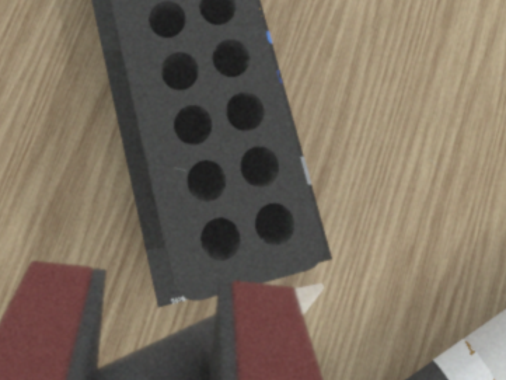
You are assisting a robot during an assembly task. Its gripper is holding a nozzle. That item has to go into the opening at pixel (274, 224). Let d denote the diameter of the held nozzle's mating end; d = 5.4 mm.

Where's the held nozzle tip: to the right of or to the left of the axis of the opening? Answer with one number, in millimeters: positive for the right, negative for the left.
4.8

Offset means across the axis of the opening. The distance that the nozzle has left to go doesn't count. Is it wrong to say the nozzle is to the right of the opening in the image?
No

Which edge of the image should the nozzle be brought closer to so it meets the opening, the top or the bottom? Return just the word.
top

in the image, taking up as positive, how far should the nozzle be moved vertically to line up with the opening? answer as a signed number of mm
+7.7 mm

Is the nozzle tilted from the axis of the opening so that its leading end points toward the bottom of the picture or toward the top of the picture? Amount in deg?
4° down

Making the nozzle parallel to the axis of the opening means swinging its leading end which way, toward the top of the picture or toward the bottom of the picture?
Up

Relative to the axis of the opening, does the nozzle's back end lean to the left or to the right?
Left

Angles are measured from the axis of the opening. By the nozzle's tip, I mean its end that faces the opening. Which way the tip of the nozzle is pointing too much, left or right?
It points too much to the right.

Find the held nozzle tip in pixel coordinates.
(320, 286)

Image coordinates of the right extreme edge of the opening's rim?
(294, 224)

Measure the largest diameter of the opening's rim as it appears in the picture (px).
43

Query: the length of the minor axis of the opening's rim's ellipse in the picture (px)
39

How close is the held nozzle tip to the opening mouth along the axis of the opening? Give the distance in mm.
Hard to tell when looking along the axis: about 24 to 44 mm. A look from the side would settle it.

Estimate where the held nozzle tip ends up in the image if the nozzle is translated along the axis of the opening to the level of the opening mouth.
(297, 262)
